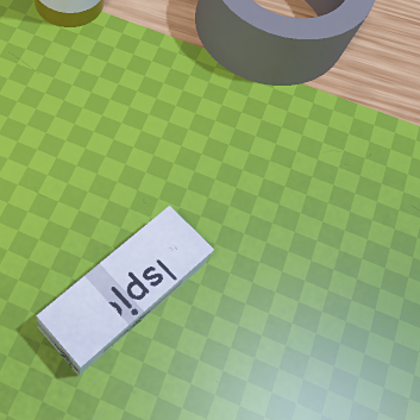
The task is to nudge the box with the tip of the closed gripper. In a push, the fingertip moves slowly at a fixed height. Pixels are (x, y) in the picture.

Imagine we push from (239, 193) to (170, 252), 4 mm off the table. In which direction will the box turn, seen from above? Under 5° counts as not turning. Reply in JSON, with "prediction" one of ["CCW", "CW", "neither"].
{"prediction": "neither"}
